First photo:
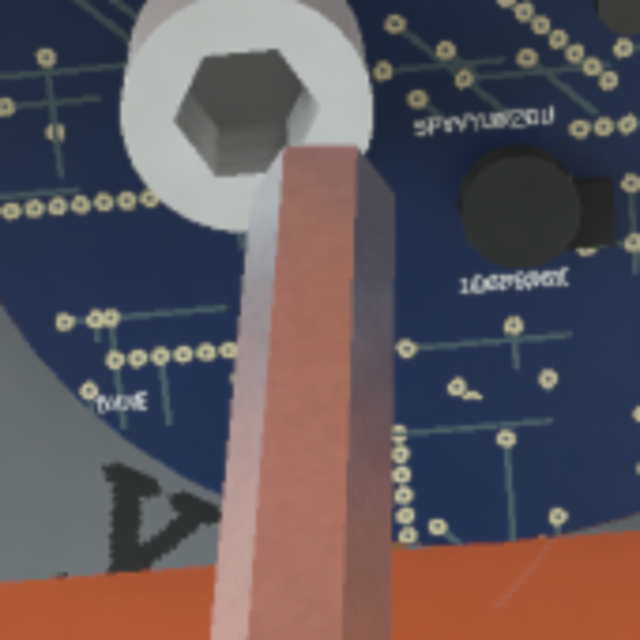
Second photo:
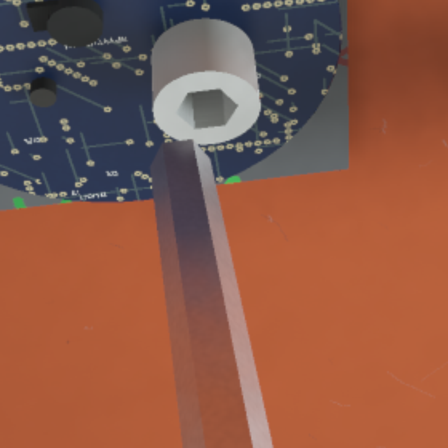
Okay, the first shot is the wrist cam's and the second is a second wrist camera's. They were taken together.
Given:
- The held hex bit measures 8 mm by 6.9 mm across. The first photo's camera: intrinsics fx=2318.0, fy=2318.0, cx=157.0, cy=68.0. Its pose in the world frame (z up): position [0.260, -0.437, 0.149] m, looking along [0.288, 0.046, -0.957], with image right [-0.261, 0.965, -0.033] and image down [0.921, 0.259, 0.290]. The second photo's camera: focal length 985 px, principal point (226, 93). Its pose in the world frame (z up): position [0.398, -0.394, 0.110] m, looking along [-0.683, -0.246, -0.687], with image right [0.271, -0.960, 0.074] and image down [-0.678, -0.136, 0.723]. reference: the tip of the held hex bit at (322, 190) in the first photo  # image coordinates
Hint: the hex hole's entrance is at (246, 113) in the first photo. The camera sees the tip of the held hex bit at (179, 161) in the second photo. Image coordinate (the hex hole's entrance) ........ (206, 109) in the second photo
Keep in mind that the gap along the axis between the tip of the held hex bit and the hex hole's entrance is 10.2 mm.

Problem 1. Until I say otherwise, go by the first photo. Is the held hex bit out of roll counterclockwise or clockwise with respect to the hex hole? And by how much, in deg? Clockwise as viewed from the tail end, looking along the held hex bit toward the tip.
clockwise, 3°
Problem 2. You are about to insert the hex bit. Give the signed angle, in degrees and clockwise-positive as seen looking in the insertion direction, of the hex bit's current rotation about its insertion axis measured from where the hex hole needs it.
+3°
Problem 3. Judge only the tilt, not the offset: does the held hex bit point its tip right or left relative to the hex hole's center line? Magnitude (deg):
right, 5°
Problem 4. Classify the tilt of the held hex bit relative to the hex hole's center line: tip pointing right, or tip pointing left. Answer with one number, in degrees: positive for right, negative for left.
5
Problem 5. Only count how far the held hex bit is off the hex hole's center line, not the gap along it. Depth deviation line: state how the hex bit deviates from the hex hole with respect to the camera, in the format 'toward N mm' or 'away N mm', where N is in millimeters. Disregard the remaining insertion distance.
away 1.5 mm
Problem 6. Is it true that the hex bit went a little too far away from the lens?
Yes
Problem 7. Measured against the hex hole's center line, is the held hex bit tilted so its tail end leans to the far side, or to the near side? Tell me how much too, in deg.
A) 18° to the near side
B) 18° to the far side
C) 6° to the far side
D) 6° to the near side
B
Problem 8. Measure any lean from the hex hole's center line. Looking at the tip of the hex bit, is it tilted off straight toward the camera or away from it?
Toward
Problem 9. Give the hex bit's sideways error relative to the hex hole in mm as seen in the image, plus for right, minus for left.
+4.1 mm
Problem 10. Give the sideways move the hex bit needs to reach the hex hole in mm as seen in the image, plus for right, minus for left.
-4.1 mm
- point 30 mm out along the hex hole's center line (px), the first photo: (249, 308)
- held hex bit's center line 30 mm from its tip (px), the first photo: (302, 595)
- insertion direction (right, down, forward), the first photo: [0.03, -0.29, 0.96]
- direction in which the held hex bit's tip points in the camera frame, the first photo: [0.09, -0.57, 0.82]
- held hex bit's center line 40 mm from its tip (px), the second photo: (216, 381)
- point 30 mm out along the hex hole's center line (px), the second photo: (221, 293)
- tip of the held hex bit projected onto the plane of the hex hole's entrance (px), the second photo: (176, 105)
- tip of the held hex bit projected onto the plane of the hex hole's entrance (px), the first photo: (316, 133)
